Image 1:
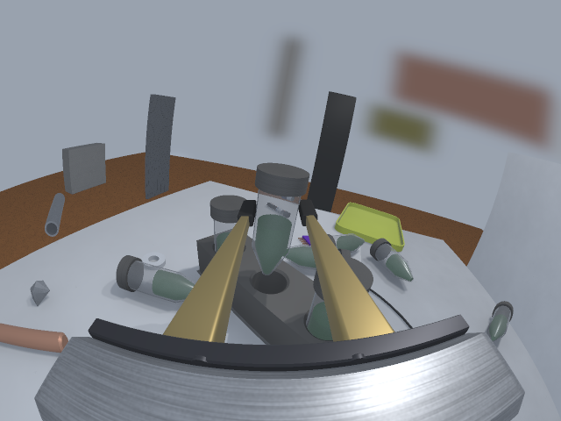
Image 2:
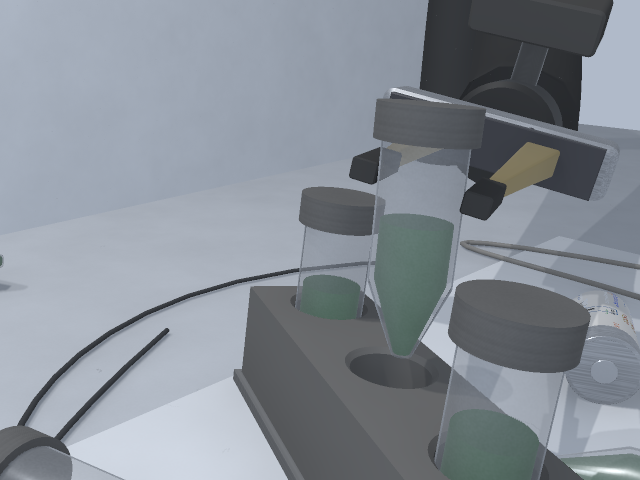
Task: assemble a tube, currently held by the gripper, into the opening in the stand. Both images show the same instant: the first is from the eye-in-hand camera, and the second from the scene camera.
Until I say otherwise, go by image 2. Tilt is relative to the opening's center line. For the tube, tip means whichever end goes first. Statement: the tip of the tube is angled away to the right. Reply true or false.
true
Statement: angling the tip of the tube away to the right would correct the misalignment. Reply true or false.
false
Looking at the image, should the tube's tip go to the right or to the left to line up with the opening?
left
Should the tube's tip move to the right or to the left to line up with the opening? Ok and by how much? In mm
2.5 mm left
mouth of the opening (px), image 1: (269, 279)
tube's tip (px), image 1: (266, 272)
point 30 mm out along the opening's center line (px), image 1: (273, 250)
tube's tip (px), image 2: (401, 354)
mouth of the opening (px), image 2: (391, 366)
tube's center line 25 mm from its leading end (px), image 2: (409, 285)
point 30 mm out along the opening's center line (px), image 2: (405, 286)
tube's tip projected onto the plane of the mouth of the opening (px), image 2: (398, 370)
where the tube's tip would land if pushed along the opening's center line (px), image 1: (266, 278)
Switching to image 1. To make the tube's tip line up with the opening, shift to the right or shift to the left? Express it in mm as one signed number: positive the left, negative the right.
-3.1
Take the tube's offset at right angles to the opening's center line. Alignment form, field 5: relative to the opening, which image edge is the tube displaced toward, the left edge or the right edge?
Left edge
